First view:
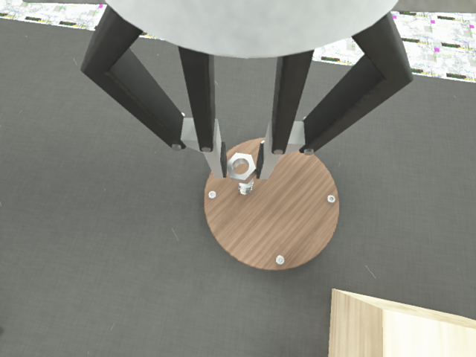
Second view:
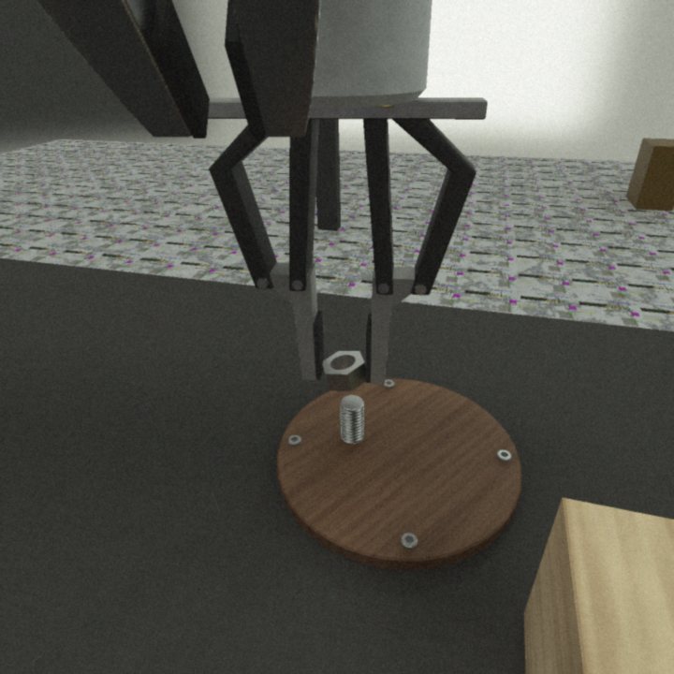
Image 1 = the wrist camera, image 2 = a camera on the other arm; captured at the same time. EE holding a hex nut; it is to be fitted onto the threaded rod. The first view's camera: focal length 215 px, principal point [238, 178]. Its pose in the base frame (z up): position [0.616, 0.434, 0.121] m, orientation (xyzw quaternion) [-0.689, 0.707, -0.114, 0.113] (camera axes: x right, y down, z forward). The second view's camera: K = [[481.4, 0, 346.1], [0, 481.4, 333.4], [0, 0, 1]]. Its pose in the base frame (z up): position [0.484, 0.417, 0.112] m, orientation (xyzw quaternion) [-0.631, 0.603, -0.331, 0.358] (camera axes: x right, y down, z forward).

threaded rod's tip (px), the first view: [246, 180]
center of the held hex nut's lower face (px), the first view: [243, 171]
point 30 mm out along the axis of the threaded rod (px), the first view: [247, 166]
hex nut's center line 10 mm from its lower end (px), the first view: [240, 166]
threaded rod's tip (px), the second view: [352, 402]
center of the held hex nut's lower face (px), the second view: [347, 379]
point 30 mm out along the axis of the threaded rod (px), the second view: [351, 351]
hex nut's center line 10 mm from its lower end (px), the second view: [342, 362]
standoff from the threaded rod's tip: 10.9 mm
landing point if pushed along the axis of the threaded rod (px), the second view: [347, 396]
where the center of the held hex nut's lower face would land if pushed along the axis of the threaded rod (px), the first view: [242, 175]
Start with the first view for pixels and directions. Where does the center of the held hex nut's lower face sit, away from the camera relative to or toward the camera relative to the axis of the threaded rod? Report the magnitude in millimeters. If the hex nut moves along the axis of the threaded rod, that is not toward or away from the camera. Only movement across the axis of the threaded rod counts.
away, 3.8 mm
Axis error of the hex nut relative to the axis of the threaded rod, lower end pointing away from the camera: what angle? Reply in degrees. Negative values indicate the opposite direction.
0.0
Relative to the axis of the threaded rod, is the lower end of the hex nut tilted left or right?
right
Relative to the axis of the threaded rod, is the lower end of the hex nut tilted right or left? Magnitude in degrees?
right, 11.5°
